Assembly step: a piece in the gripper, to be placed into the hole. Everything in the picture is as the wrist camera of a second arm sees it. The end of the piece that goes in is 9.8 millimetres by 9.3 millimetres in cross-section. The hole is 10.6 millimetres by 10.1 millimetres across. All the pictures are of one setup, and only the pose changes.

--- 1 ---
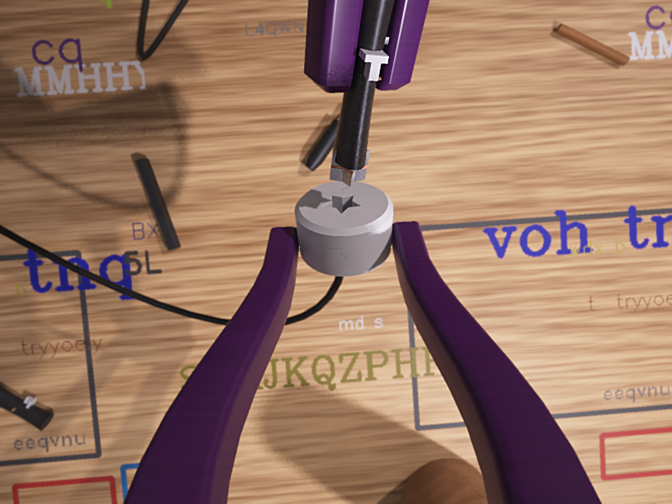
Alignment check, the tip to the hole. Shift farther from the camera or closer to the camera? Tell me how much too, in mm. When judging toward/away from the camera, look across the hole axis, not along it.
Farther, 2.6 mm
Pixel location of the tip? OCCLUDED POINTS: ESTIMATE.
(345, 177)
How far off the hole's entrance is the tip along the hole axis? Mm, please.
9.5 mm

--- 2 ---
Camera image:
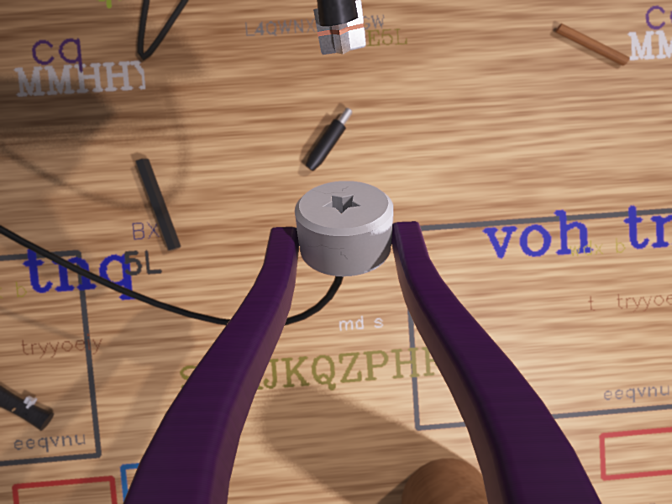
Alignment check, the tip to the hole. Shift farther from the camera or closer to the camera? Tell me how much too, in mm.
Farther, 1.1 mm
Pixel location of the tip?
(343, 49)
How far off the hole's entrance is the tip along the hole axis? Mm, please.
40.1 mm
